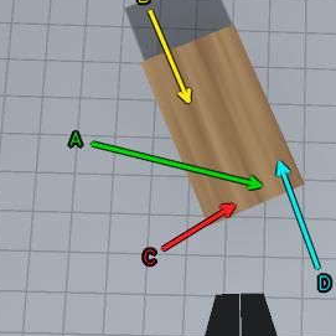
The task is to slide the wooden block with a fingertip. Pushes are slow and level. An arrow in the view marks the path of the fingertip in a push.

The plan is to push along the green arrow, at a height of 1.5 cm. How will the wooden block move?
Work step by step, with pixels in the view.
The push goes from [92, 143] to [260, 185].
In the view, it goes mostly right.
The center of mass is at [222, 125].
The push's line passes below the center of mass.
Pushing right, below the center of mass, turns it counterclockwise.
Answer: It slides, and turns counterclockwise by about 35° (seen from above).
